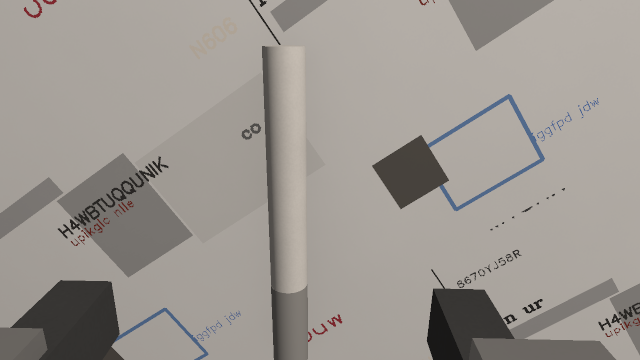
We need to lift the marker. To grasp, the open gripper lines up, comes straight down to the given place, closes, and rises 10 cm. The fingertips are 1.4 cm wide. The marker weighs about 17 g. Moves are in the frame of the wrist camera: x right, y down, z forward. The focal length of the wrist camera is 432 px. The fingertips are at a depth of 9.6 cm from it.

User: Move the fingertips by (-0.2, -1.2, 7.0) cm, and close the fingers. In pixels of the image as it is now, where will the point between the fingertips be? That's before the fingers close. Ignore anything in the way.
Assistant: (287, 223)

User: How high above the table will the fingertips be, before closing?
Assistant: 2.2 cm

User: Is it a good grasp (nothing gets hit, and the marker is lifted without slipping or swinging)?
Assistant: No.

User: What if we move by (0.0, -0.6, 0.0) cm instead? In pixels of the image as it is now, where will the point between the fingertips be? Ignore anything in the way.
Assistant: (273, 282)

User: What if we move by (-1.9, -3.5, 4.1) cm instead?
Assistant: (227, 160)

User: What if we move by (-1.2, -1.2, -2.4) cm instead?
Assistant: (187, 279)

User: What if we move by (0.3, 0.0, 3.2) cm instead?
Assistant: (295, 276)

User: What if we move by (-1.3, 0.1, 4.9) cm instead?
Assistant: (251, 269)
